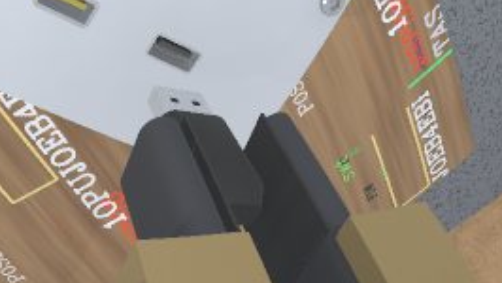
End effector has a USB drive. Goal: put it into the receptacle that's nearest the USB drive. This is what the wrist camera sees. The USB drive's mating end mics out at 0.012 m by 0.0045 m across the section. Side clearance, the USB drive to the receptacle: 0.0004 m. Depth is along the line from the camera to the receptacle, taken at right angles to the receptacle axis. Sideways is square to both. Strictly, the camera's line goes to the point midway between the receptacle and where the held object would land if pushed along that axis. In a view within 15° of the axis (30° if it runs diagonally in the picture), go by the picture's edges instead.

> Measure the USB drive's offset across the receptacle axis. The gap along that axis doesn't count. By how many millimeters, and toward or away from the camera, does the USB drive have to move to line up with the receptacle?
2 mm toward the camera.

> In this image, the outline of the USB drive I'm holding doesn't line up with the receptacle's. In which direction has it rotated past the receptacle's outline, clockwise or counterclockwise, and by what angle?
Counterclockwise, 14°.

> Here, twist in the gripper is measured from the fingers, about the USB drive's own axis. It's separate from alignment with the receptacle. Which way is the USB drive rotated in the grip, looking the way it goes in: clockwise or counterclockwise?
clockwise

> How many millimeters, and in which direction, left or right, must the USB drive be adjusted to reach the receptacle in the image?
5 mm, right

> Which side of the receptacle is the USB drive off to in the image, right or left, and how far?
Left, 5 mm

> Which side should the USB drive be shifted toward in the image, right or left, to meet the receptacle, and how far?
Right, 5 mm
